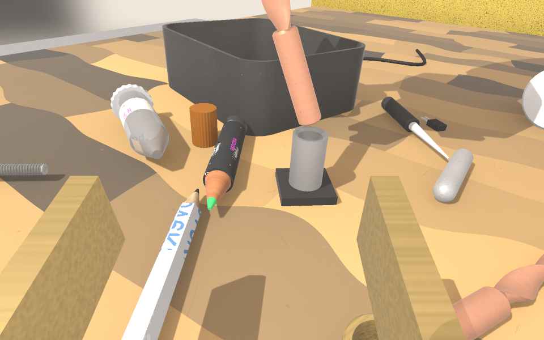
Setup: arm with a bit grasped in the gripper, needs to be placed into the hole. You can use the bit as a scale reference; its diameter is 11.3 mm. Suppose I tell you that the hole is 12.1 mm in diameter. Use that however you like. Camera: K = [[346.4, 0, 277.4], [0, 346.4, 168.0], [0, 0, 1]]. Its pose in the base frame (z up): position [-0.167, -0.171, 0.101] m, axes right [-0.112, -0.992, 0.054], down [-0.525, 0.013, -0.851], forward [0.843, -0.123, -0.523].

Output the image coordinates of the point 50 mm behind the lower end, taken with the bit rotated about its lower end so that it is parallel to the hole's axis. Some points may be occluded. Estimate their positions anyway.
(323, 9)

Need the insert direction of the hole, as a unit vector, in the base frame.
[0.00, 0.00, -1.00]

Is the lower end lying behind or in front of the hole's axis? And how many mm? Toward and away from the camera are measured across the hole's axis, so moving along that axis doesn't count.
behind, 3.9 mm

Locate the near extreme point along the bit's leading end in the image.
(310, 125)

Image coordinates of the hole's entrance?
(310, 133)

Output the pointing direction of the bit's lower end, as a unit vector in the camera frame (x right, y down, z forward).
[0.30, 0.84, 0.45]

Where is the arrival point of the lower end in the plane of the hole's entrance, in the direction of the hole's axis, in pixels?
(309, 130)

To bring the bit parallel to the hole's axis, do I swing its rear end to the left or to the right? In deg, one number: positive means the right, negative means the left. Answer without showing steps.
21

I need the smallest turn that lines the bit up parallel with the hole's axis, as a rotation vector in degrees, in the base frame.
[20, -5, 0]

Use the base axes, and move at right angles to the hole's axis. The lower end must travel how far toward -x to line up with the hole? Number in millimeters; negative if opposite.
4.0

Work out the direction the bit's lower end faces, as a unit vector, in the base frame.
[-0.09, -0.34, -0.93]

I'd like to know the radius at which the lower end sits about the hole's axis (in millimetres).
4.0 mm
